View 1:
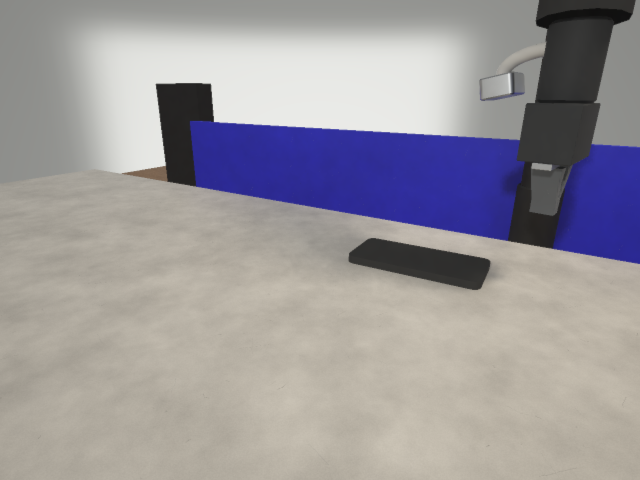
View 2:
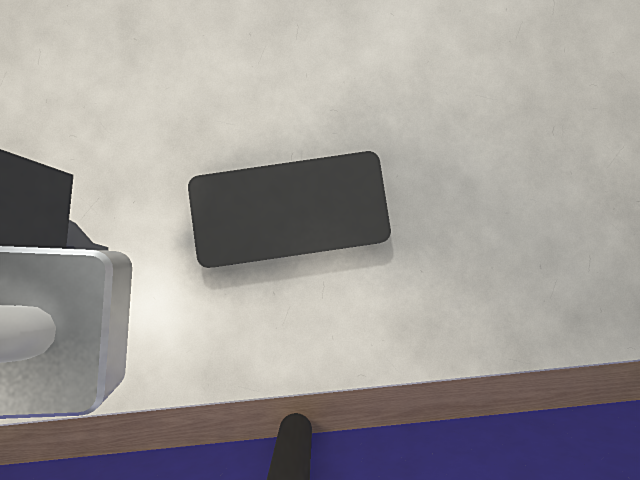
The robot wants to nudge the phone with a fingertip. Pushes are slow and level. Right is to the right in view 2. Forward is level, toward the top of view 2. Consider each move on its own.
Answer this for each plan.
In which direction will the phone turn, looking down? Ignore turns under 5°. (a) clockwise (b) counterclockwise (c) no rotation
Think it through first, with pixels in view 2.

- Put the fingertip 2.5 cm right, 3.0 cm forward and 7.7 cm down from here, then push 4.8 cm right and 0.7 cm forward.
Center of mass: [289, 209]
Path: [175, 224] to [232, 216]
Looking along the push, its line passes 0.2 cm left of the center of mass.
That leaves almost no lever to turn it.
Answer: c

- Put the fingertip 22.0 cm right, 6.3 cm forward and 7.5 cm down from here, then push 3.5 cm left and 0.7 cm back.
Center of mass: [289, 209]
Path: [406, 185] to [364, 193]
Looking along the push, its line passes 0.1 cm right of the center of mass.
That leaves almost no lever to turn it.
Answer: c

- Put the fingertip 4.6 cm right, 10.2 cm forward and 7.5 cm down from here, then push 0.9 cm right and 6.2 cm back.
Center of mass: [289, 209]
Path: [201, 139] to [211, 211]
Looking along the push, its line passes 6.6 cm right of the center of mass.
Pushing on the right turns it counterclockwise.
Answer: b

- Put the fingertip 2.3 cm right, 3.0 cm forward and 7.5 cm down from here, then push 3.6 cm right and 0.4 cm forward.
Center of mass: [289, 209]
Path: [172, 224] to [215, 219]
Looking along the push, its line passes 0.1 cm right of the center of mass.
That leaves almost no lever to turn it.
Answer: c
